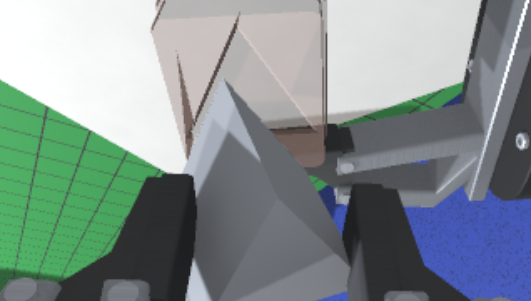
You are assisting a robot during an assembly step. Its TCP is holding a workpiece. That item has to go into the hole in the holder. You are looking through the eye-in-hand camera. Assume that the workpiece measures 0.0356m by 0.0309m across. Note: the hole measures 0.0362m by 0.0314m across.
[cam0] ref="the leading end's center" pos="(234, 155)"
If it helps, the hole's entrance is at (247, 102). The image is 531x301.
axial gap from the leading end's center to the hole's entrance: 26 mm

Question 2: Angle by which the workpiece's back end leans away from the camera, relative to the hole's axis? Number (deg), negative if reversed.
-4
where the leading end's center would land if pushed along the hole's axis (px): (242, 94)
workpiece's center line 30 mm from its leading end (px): (270, 246)
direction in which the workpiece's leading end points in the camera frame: [-0.32, -0.68, 0.67]

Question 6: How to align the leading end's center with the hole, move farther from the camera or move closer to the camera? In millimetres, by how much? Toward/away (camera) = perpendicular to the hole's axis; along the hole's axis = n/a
farther, 2 mm

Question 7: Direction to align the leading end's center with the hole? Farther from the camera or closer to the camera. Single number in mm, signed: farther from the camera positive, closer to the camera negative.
2

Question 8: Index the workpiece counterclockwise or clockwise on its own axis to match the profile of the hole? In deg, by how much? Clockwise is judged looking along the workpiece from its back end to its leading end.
counterclockwise, 1°
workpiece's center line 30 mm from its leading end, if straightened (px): (221, 253)
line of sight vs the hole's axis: 33°

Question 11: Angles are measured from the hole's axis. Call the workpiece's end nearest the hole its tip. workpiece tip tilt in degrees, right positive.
-18

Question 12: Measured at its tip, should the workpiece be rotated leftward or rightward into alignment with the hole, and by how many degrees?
Rightward, 18°
